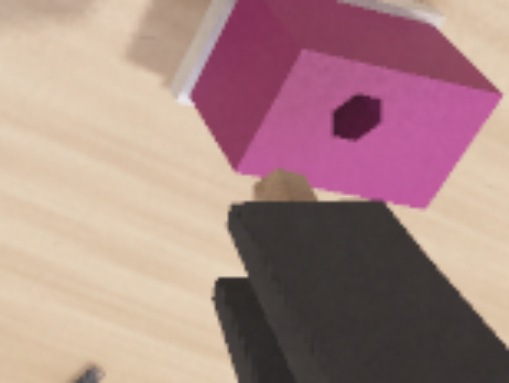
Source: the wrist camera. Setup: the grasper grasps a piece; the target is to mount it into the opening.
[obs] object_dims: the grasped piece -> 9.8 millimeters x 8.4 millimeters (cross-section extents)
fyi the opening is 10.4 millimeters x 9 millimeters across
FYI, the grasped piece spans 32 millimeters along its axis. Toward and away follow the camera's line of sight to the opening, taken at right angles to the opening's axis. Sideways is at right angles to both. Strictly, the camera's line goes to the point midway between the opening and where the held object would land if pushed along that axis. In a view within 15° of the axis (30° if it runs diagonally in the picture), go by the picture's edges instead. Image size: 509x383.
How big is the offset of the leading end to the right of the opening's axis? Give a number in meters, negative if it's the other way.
-0.0172
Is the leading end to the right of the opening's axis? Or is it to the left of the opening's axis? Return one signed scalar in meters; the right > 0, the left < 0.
-0.0172
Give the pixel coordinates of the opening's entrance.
(356, 117)
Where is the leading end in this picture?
(277, 190)
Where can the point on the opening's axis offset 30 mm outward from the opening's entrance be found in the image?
(434, 216)
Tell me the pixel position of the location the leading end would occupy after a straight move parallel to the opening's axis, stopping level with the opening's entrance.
(237, 127)
